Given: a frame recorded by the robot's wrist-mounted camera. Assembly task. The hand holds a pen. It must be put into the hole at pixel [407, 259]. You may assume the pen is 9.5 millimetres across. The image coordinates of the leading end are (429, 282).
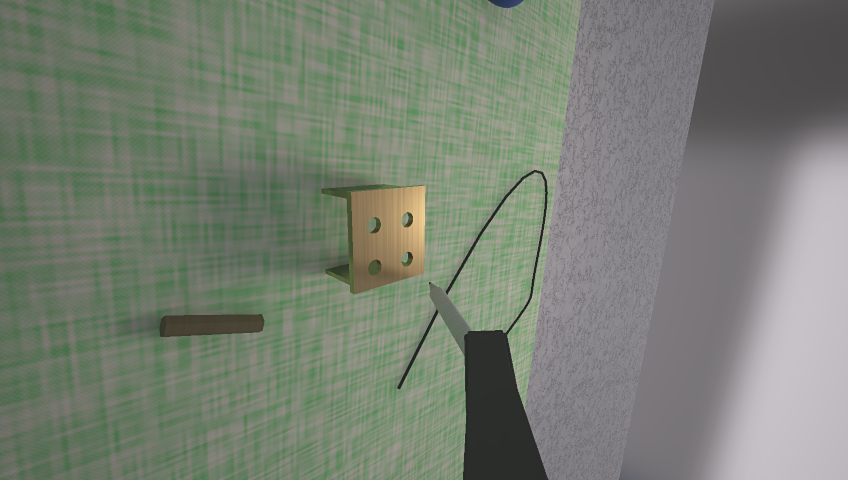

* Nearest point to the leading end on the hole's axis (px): (415, 262)
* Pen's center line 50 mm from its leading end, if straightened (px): (490, 305)
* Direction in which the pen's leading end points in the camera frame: [-0.19, -0.21, 0.96]

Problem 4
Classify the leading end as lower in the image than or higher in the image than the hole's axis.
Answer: Lower

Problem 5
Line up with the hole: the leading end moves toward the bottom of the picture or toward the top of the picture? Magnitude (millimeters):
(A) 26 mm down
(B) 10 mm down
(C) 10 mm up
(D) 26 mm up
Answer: C

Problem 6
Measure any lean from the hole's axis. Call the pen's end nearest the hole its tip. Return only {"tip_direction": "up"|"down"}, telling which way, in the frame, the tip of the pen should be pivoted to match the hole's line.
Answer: {"tip_direction": "down"}
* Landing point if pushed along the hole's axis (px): (421, 279)

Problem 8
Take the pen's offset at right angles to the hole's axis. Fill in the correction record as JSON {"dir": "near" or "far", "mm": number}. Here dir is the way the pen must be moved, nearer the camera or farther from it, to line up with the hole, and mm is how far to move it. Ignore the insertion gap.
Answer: {"dir": "near", "mm": 19}
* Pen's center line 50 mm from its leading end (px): (448, 311)

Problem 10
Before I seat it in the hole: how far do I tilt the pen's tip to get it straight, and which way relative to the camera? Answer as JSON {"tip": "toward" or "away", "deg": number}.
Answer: {"tip": "toward", "deg": 31}

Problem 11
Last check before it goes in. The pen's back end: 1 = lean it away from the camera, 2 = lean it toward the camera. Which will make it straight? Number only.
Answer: 1
